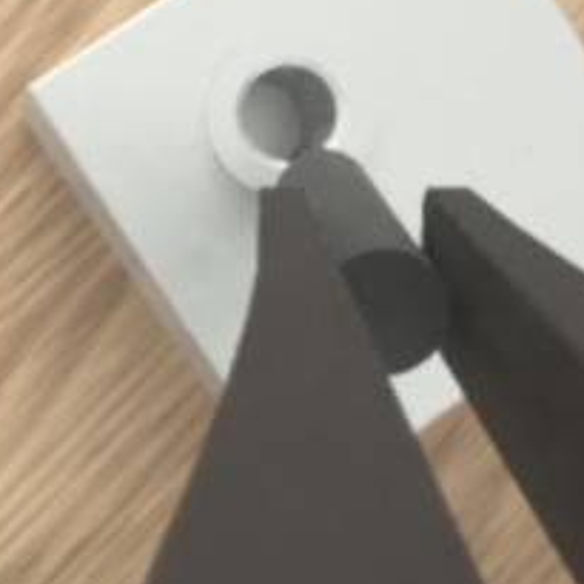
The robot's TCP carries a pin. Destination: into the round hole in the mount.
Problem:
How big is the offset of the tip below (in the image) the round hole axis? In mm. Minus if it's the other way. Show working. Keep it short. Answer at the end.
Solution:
Tip at [322, 195], round hole at [291, 112]
Gap along the axis ≈ 18.7 mm
Pushed straight in, it lands at [292, 200]
Its miss has a component of 87.5 px toward the bottom of the picture
Scale that way ≈ 6.58 px/mm
Offset = 87.5 / 6.58 = 13.3 mm
Answer: 13.3
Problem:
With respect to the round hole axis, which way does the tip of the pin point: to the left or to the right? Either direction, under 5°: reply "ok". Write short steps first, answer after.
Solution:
Tip at [322, 195]
50 mm back along its center line: [373, 293]
If it were straight, that would be at [441, 178]
The difference has a component of 62.2 px to the left
At about 9.25 px/mm, that's 62.2 / 9.25 = 6.7 mm
Its tail end leans asin(6.7 / 50) = 8° that way, so its tip points to the right
Answer: right
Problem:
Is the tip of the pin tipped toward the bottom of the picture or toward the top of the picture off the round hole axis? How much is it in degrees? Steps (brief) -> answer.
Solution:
Tip at [322, 195]
50 mm back along its center line: [373, 293]
If it were straight, that would be at [441, 178]
The difference has a component of 115.1 px toward the bottom of the picture
At about 9.56 px/mm, that's 115.1 / 9.56 = 12.0 mm
Its tail end leans asin(12.0 / 50) = 14° that way, so its tip points toward the top of the picture
Answer: up, 14°
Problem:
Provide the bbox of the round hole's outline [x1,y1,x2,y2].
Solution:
[242, 63, 339, 161]
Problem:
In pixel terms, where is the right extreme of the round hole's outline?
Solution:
[339, 113]
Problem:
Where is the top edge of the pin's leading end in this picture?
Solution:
[323, 148]
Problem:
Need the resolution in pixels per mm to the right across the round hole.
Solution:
6.4
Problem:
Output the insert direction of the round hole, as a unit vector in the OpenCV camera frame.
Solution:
[-0.14, -0.01, 0.99]
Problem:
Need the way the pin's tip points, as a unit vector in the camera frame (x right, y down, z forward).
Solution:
[0.00, -0.25, 0.97]
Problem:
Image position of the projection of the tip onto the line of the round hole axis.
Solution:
[321, 100]
